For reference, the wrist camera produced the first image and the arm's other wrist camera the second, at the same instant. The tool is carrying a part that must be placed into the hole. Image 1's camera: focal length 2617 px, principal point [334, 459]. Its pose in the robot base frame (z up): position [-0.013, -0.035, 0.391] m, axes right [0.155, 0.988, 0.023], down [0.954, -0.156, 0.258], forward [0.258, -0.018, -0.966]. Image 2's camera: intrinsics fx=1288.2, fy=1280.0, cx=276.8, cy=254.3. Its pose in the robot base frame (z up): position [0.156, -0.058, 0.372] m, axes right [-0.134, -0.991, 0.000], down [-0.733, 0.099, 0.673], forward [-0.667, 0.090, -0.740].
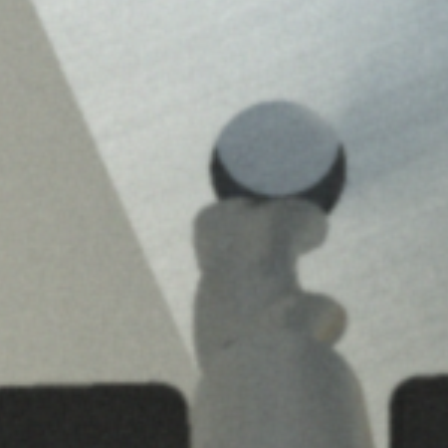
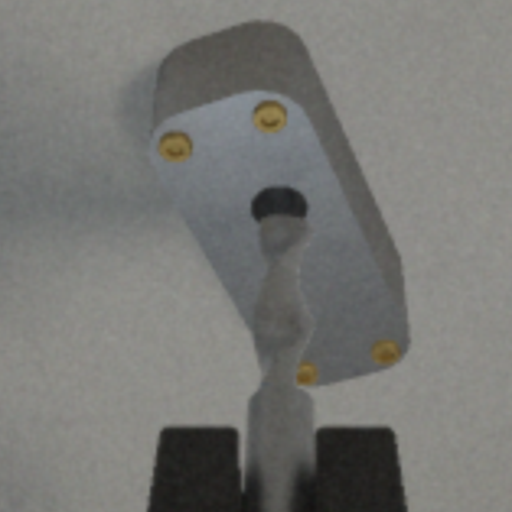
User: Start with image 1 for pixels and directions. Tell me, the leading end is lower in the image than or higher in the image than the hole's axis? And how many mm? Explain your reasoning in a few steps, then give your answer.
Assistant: Leading end at [260, 228], hole at [278, 169]
Gap along the axis ≈ 8.0 mm
Pushed straight in, it lands at [261, 209]
Its miss has a component of 39.9 px toward the bottom of the picture
Scale that way ≈ 13.7 px/mm
Offset = 39.9 / 13.7 = 2.9 mm
Final answer: 2.9 mm lower

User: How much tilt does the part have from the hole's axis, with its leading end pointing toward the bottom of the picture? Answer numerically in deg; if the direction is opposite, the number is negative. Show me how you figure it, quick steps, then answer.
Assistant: Leading end at [260, 228]
30 mm back along its center line: [272, 349]
If it were straight, that would be at [258, 316]
The difference has a component of 33.8 px toward the bottom of the picture
At about 16.68 px/mm, that's 33.8 / 16.68 = 2.0 mm
Its tail end leans asin(2.0 / 30) = 4° that way, so its leading end points toward the top of the picture
Final answer: -4

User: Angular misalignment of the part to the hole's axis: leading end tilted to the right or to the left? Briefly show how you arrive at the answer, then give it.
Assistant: Leading end at [260, 228]
30 mm back along its center line: [272, 349]
If it were straight, that would be at [258, 316]
The difference has a component of 13.9 px to the right
At about 17.05 px/mm, that's 13.9 / 17.05 = 0.8 mm
Its tail end leans asin(0.8 / 30) = 2° that way, so its leading end points to the left
Final answer: Left
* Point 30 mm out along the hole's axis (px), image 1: [279, 242]
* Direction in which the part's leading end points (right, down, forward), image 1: [-0.05, -0.32, 0.95]
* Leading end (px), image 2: [287, 225]
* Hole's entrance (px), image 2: [279, 208]
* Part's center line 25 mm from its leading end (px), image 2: [284, 325]
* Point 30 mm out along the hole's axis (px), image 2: [279, 332]
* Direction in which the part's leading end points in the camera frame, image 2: [0.03, -0.62, 0.78]
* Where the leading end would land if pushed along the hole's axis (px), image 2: [287, 195]
